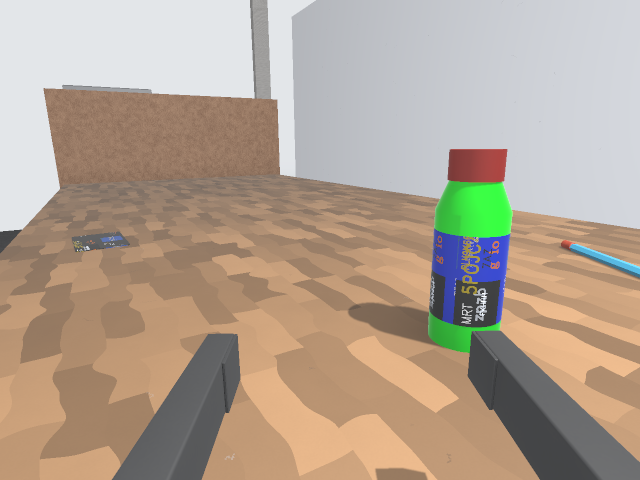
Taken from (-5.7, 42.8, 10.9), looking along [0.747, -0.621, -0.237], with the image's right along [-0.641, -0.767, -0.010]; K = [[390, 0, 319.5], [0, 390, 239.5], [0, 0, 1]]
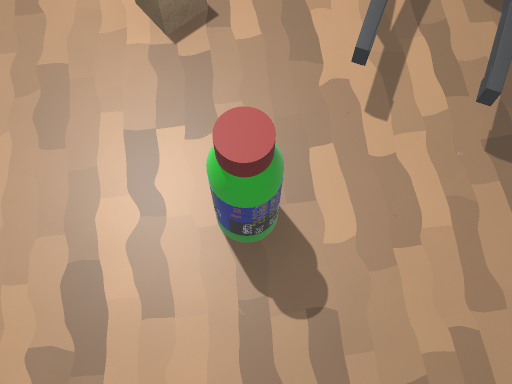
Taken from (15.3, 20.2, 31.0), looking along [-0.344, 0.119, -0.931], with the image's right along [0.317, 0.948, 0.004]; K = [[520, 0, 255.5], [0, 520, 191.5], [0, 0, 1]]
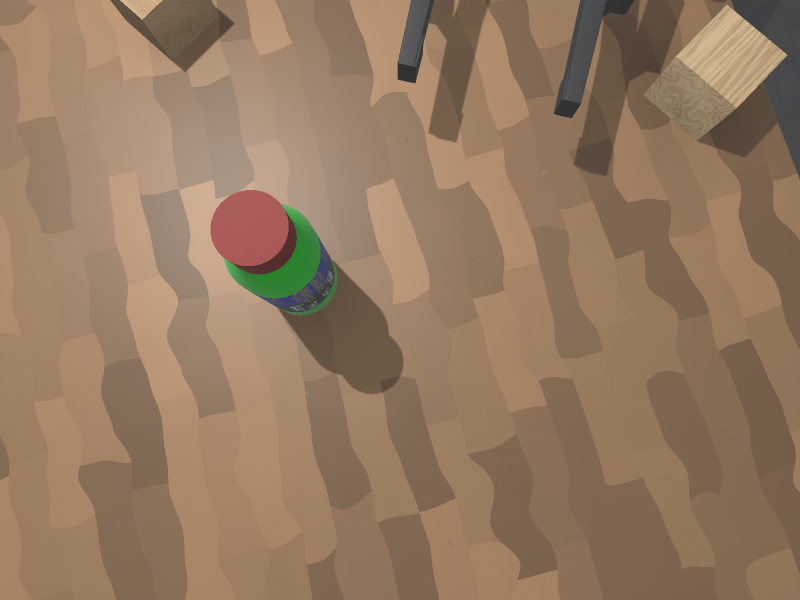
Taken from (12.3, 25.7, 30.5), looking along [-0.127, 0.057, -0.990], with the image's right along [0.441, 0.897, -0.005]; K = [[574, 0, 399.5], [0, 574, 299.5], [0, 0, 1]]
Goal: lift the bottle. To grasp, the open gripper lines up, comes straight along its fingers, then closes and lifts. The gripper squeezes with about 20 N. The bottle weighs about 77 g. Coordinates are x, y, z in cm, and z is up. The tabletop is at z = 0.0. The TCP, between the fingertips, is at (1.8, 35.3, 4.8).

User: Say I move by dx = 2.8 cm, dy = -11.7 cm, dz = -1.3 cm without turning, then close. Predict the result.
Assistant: It's held firmly, and lifts cleanly.

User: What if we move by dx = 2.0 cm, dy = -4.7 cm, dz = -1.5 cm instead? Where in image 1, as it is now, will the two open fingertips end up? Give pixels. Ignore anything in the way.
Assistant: (317, 332) and (481, 330)

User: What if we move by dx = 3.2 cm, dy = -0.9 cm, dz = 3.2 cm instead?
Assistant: (213, 229) and (407, 227)

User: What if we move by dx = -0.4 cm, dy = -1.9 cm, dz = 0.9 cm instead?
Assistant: (296, 316) and (515, 313)

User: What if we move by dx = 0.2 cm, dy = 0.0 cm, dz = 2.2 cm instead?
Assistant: (231, 286) and (468, 283)
